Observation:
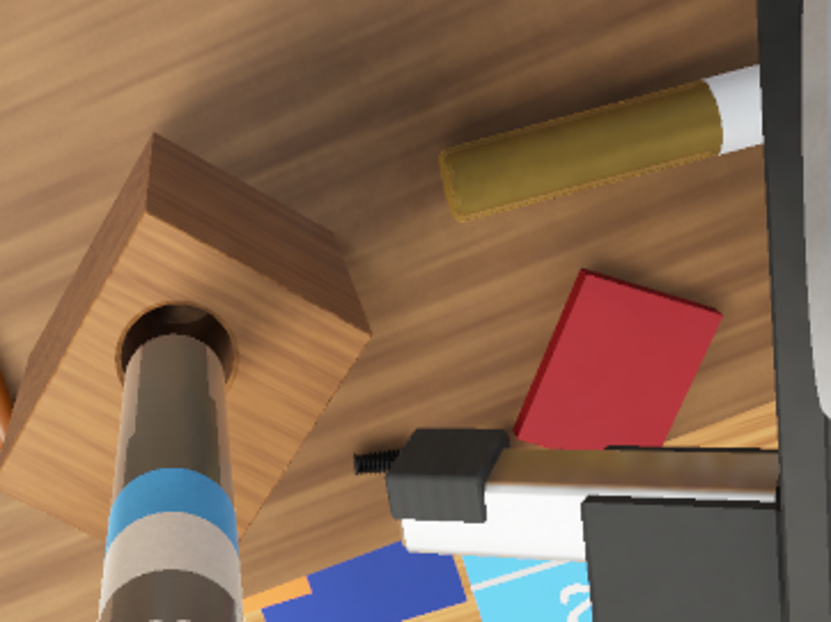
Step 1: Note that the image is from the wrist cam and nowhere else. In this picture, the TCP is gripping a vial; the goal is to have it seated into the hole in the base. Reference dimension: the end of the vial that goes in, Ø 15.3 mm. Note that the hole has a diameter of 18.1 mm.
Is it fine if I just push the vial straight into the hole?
Yes. It's lined up and straight, so push it straight in.
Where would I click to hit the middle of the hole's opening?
(177, 359)
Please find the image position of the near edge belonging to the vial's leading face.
(175, 337)
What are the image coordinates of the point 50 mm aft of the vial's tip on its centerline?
(172, 528)
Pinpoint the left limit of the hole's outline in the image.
(120, 358)
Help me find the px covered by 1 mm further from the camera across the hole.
5.9
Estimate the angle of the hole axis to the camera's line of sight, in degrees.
20 deg
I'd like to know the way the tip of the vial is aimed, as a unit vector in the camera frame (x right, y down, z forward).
[-0.01, -0.37, 0.93]
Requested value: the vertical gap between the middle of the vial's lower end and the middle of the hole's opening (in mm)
8.8 mm
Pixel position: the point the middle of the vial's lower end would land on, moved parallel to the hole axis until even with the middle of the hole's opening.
(175, 359)
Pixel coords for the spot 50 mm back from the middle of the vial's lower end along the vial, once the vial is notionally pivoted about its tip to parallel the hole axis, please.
(172, 528)
